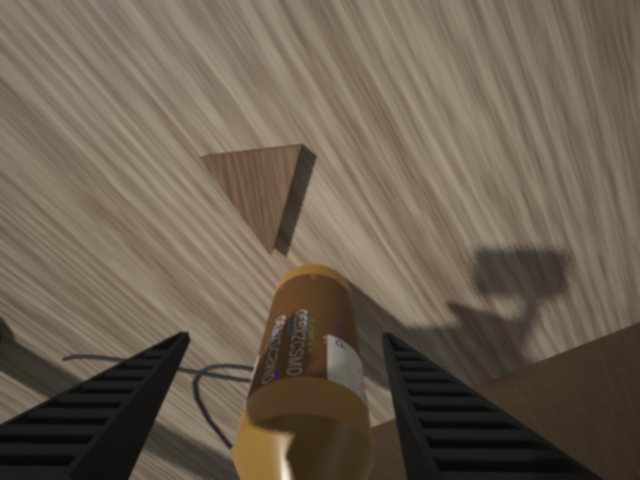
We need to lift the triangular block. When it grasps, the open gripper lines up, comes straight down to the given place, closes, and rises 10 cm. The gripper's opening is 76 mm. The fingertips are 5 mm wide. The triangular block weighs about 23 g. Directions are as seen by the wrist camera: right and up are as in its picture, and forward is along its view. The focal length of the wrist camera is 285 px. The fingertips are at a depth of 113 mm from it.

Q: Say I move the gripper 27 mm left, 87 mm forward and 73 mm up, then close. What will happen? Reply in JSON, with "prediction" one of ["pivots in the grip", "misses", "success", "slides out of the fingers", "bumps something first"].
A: {"prediction": "success"}

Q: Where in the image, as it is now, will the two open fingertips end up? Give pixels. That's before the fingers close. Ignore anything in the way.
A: [208, 191] and [316, 190]

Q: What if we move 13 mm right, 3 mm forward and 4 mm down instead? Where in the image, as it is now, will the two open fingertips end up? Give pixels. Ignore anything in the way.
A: [224, 342] and [411, 343]

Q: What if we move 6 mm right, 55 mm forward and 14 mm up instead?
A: [242, 281] and [372, 281]
